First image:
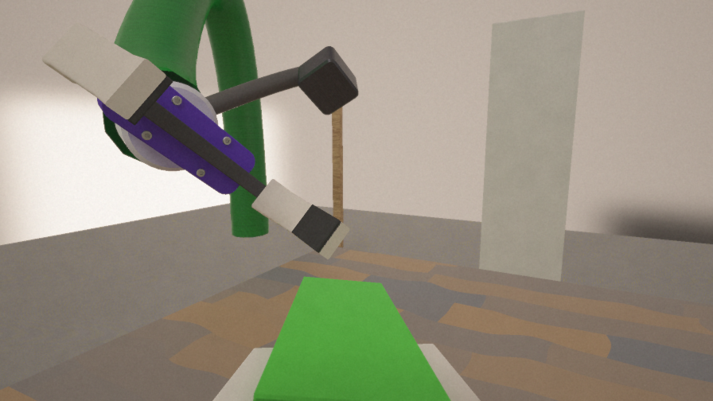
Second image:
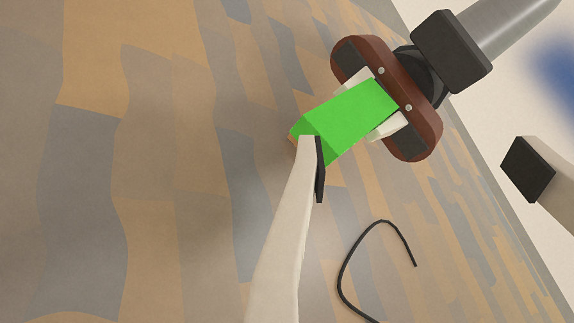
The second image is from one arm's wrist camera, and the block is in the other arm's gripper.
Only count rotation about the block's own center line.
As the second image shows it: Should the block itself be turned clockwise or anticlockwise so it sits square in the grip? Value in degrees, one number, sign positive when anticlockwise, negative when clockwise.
-6.2
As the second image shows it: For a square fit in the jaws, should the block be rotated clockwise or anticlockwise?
clockwise
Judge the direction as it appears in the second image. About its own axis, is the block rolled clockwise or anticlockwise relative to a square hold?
anticlockwise
